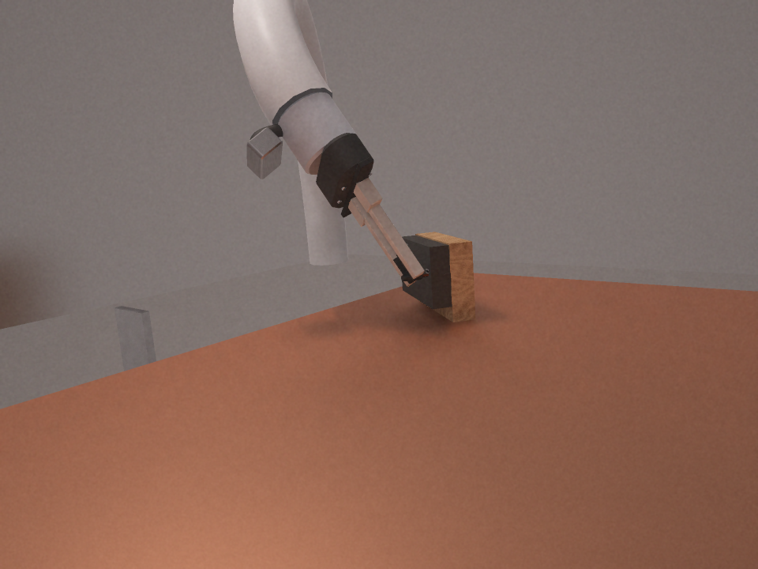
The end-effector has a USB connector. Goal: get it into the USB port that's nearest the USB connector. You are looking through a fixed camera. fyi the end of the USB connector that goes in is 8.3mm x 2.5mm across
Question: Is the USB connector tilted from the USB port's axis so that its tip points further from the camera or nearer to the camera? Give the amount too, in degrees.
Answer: Unclear from this view: probably between 26° nearer and 4° further. I'd look again from closer, or from another side.
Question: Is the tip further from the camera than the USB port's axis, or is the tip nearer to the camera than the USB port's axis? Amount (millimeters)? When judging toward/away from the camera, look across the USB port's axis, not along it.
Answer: Can't tell exactly from this view: probably between 15.0 mm nearer and 0.0 mm. A closer look or another angle would help.
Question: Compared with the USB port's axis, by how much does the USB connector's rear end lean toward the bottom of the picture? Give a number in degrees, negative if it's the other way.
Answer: 0
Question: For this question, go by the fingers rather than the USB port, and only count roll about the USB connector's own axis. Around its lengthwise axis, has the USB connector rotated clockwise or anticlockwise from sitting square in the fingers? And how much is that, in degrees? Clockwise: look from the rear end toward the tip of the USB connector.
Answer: Can't tell exactly from this view: probably between 37° clockwise and 21° anticlockwise. A closer look or another angle would help.
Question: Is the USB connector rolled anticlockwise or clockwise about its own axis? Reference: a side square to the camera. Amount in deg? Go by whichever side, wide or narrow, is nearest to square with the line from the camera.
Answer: Unclear from this view: probably between 38° clockwise and 20° anticlockwise. A closer look or another angle would help.
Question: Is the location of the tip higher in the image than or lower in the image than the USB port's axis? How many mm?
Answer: Lower, 4.1 mm
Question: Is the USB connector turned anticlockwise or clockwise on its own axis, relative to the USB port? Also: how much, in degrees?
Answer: Unclear from this view: somewhere between 23° clockwise and 35° anticlockwise. A closer look or another angle would help.
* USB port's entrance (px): (427, 271)
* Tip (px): (427, 275)
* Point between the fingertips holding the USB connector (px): (415, 279)
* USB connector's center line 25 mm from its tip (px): (404, 277)
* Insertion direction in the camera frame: [0.97, -0.11, 0.22]
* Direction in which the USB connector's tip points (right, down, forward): [0.97, -0.11, 0.22]
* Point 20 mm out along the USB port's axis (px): (409, 273)
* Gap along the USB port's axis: 2.7 mm
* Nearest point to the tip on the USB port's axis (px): (424, 271)
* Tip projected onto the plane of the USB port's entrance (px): (430, 274)
